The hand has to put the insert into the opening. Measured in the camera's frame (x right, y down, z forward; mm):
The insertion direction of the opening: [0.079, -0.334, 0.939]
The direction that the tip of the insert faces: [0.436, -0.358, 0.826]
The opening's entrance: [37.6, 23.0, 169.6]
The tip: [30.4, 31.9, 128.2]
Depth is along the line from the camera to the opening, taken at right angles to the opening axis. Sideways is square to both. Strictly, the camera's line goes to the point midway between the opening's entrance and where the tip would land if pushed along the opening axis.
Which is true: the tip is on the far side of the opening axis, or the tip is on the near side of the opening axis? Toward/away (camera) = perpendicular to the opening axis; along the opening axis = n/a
near side
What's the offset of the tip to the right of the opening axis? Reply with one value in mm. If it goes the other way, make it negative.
-2
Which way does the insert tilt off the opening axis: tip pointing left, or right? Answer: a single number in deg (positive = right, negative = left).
21
